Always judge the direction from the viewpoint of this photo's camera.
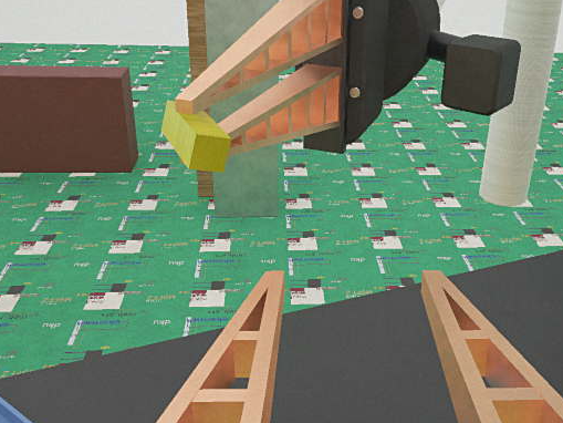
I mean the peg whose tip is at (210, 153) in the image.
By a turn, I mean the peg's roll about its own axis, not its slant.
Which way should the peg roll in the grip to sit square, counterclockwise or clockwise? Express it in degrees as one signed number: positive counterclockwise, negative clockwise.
16
